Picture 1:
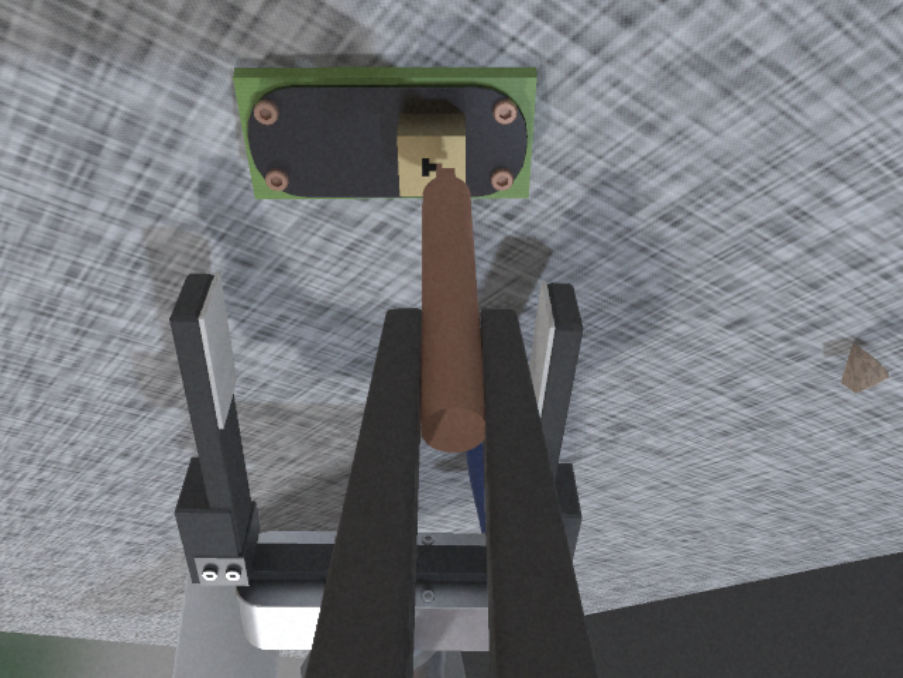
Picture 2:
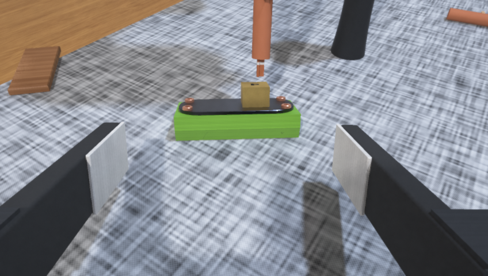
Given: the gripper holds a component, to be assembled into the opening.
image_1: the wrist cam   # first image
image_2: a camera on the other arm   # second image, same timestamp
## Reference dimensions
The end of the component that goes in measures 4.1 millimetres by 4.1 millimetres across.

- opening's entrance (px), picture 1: (432, 167)
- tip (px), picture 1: (445, 170)
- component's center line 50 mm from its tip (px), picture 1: (450, 323)
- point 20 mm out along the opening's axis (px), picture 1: (430, 215)
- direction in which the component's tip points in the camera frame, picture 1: [-0.02, -0.68, 0.73]
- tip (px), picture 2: (260, 76)
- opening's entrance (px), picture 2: (254, 84)
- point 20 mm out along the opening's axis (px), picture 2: (255, 48)
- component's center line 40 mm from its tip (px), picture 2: (263, 1)
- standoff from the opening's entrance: 4 mm
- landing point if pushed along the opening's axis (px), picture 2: (259, 83)
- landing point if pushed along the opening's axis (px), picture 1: (445, 161)
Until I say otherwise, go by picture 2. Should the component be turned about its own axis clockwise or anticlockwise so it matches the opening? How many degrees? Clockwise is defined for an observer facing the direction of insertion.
anticlockwise, 3.8°
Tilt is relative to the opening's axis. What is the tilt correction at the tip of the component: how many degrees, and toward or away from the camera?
2.2° toward the camera
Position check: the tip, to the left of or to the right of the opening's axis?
right
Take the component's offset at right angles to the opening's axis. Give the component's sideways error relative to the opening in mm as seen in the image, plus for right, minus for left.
+3 mm
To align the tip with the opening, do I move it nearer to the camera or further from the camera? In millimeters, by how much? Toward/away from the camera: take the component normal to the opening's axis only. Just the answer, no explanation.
nearer, 2 mm
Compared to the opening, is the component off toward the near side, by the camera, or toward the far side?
Toward the far side, 2 mm.
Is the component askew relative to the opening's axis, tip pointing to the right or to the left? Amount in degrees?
left, 1.6°
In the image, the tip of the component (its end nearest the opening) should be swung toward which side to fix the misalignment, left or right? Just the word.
right
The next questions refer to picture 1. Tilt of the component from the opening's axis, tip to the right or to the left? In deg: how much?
left, 1.4°
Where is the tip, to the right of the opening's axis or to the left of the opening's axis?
right
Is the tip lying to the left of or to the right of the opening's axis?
right
